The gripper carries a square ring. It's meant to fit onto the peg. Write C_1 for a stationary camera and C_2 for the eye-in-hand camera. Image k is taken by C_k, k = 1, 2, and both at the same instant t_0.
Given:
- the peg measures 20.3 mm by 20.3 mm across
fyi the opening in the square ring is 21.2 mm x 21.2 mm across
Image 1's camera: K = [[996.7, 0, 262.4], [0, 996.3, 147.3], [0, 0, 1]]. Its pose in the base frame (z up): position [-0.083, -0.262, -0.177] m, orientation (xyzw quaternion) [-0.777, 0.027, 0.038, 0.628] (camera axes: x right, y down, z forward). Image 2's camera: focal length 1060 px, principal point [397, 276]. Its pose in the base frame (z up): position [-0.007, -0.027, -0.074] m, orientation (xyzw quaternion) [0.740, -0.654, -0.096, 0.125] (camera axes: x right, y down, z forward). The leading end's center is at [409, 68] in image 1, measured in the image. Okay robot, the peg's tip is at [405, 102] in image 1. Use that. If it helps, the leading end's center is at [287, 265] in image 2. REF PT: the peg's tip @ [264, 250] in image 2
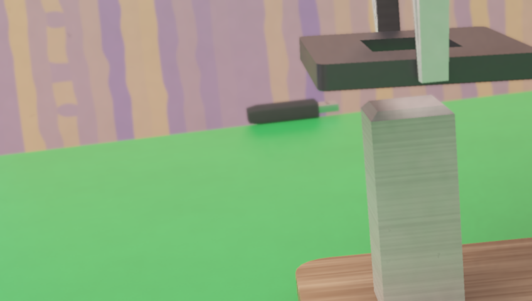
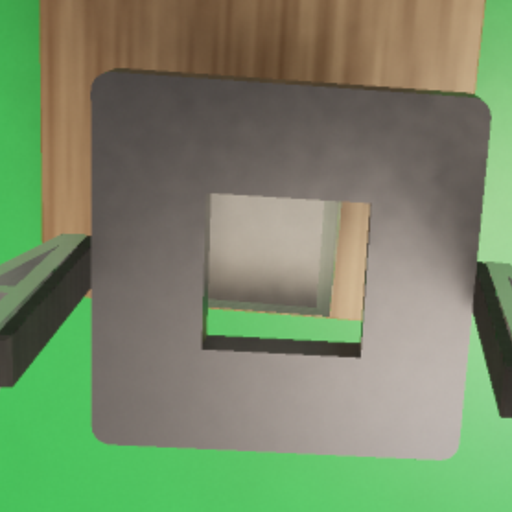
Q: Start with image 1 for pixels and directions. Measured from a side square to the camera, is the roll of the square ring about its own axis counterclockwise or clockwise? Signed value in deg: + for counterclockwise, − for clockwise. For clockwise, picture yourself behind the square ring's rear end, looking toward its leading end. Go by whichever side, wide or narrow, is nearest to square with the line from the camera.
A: +10.7
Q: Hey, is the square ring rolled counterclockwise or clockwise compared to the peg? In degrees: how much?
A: counterclockwise, 1.0 degrees
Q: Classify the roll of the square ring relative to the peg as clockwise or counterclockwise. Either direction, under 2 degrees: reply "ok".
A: ok
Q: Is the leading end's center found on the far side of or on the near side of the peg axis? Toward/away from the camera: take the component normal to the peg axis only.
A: near side
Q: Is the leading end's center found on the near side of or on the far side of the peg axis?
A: near side
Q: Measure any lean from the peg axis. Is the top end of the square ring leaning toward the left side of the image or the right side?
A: Right side
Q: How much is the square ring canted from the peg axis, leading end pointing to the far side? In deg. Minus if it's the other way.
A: +1.2
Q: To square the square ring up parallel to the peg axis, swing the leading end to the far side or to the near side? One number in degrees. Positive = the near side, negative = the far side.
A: +1.2
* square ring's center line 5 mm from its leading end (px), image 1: [409, 47]
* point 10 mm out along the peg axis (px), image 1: [402, 63]
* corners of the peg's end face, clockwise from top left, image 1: [368, 100], [431, 94], [444, 105], [377, 111]
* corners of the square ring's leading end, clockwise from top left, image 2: [101, 66], [487, 93], [453, 442], [101, 425]
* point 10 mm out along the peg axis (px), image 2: [256, 271]
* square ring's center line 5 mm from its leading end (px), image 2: [285, 275]
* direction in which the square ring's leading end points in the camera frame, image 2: [-0.05, -0.27, 0.96]
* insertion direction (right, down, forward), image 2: [-0.02, -0.31, 0.95]
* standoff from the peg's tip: 9.2 mm
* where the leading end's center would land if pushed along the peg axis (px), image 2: [292, 246]
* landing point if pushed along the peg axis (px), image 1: [412, 105]
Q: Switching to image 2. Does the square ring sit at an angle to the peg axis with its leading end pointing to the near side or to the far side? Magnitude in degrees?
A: far side, 2.7 degrees
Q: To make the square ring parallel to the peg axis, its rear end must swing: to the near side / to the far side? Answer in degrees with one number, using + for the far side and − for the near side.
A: +2.7
